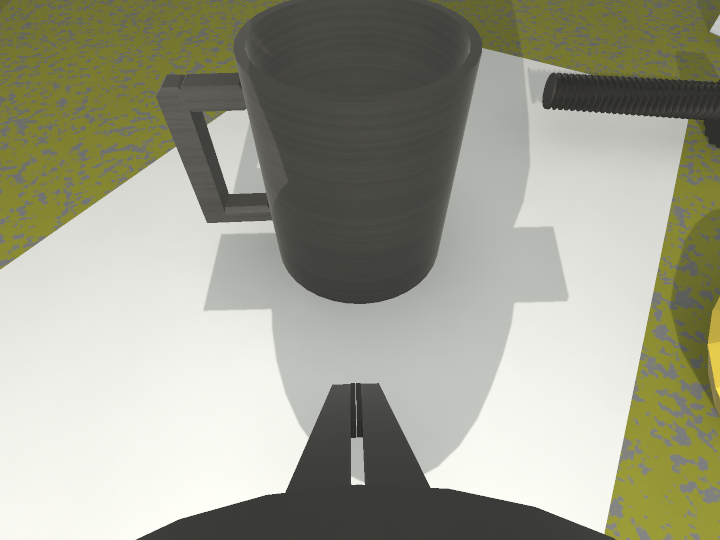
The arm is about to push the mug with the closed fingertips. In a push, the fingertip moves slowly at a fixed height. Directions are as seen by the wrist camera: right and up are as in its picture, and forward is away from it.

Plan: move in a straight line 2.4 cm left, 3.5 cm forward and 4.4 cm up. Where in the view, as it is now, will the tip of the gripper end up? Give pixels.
(300, 262)

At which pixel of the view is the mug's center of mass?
(343, 172)

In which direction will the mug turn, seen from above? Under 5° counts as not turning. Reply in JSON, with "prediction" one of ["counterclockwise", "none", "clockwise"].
{"prediction": "clockwise"}

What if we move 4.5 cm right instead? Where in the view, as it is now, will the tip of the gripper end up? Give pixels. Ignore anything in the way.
(488, 390)
